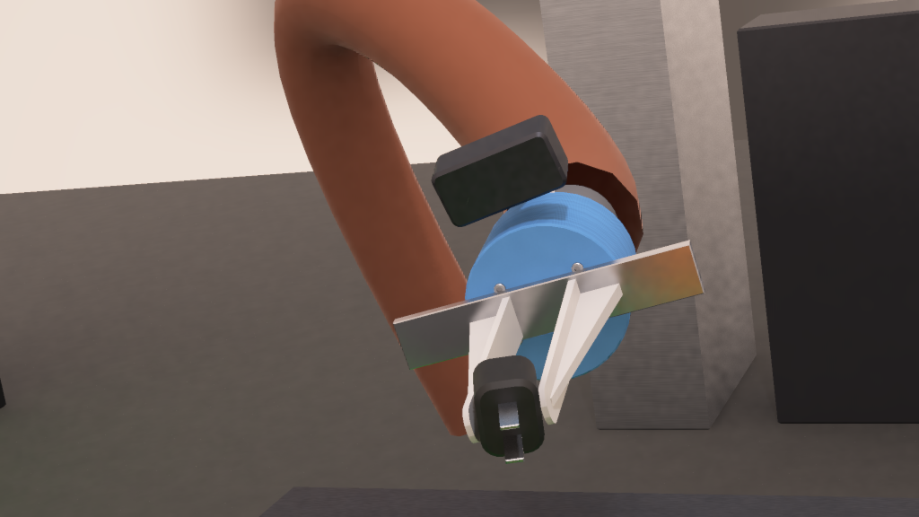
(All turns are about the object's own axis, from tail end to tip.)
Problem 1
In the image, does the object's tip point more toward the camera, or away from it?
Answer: Toward
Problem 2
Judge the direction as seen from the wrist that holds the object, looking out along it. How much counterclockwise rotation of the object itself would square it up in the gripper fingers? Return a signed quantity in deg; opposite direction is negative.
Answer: -11
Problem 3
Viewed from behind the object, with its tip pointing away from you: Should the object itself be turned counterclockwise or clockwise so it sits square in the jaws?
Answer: Clockwise
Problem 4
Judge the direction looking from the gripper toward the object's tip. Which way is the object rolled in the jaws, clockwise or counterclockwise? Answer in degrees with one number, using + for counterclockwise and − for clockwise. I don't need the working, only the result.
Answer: +11
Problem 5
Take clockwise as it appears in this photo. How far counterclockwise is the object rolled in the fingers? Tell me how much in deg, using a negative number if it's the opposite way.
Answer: -11
